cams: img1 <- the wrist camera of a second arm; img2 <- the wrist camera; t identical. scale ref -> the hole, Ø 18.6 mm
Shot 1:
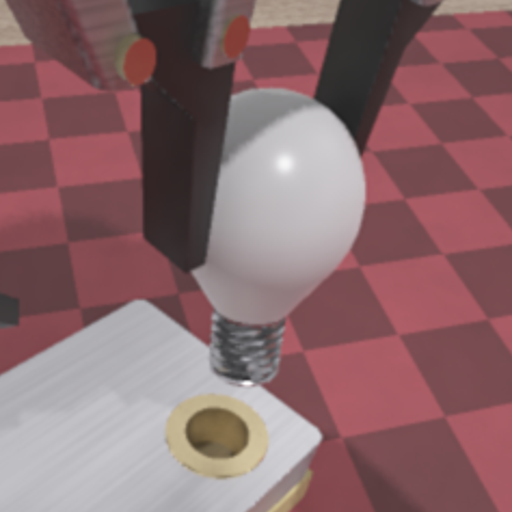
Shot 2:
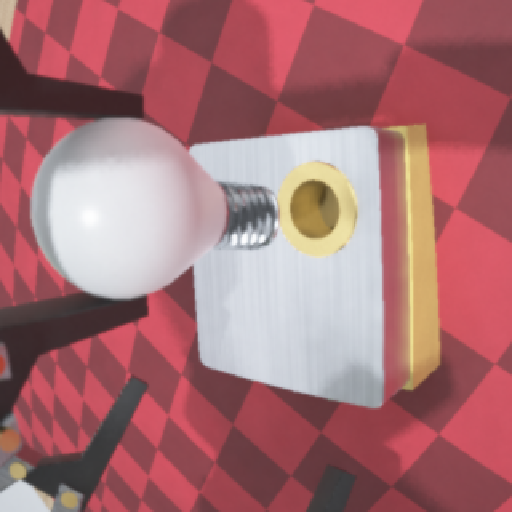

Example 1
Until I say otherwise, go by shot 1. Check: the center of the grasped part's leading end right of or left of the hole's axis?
right

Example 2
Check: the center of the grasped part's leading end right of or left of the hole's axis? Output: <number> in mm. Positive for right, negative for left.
2.6

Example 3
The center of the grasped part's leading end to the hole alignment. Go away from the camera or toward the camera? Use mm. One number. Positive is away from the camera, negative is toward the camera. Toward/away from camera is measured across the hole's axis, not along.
1.8

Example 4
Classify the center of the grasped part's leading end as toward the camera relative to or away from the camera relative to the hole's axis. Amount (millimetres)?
1.8 mm toward

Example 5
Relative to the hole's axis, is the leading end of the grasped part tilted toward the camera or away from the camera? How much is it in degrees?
11° toward

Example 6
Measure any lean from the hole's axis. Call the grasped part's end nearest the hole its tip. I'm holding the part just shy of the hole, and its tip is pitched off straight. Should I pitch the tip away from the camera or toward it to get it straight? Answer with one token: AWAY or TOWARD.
AWAY
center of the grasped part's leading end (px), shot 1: (242,367)
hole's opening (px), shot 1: (217,432)
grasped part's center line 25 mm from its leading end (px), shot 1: (255,270)
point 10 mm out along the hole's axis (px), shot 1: (222,410)
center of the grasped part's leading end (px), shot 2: (260,217)
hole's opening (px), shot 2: (313,209)
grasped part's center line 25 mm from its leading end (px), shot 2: (175,212)
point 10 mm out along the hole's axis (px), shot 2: (294,211)
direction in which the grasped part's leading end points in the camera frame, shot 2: [0.71, 0.13, 0.69]
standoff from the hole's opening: 29.2 mm
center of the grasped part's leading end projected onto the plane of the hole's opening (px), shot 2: (322,210)
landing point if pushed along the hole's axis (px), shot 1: (225,439)

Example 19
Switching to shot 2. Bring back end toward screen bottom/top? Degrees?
Toward screen bottom, 8°

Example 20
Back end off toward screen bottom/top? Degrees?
Toward screen top, 8°

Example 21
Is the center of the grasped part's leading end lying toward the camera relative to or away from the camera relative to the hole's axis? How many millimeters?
3.1 mm toward

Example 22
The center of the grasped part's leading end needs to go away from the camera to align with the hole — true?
yes
